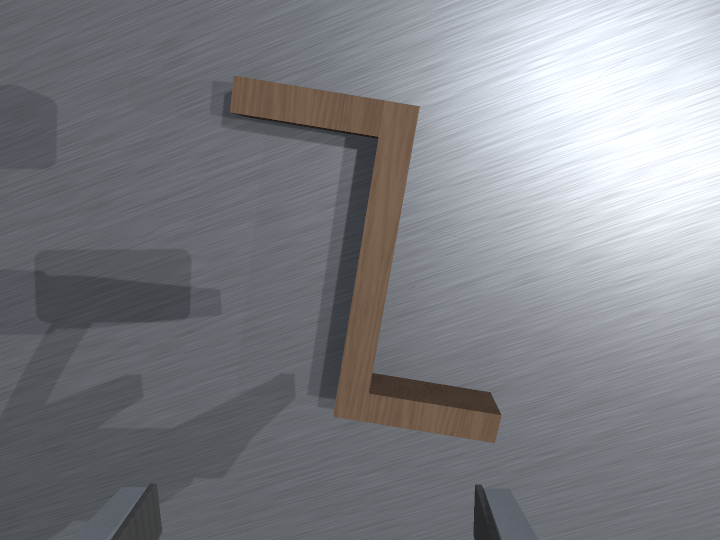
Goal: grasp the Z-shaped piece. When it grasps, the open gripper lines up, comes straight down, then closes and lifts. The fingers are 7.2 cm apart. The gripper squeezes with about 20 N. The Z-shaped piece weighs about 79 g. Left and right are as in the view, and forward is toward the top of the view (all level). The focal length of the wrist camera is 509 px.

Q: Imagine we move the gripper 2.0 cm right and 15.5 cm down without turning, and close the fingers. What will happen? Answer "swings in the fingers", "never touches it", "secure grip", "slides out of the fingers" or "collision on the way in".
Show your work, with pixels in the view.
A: Open fingertips: (320, 310) and (458, 309)
Their height above the table: 1.4 cm
Way in: clear.
The fingers overlap it by 1.2 cm from their tips.
Width at the pads: 1.7 cm
Once gripped, the pads press on it head-on.
Weight: about 79 g
Center of mass: (373, 266), 2.4 cm horizontally from the middle of where it's gripped
The pads can hold that.
Answer: secure grip
